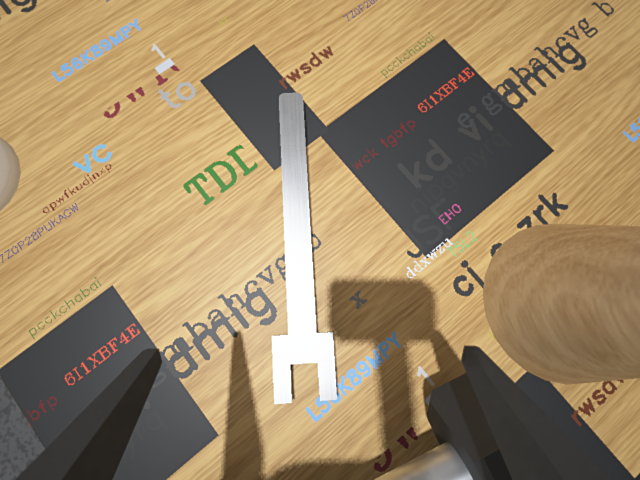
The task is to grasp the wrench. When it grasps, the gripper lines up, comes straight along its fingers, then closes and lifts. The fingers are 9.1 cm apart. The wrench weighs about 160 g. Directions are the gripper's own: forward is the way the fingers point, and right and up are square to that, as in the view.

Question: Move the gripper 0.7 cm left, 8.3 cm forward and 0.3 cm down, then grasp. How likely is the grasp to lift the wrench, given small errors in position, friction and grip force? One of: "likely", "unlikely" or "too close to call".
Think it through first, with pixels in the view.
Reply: Open fingertips: (209, 245) and (386, 245)
Their height above the table: 0.8 cm
Way in: clear.
The fingers overlap it by 0.3 cm from their tips.
Width at the pads: 1.3 cm
Once gripped, the pads press on it about 5° from head-on.
Weight: about 160 g
Center of mass: (298, 250)
The pads can hold that.
Answer: likely
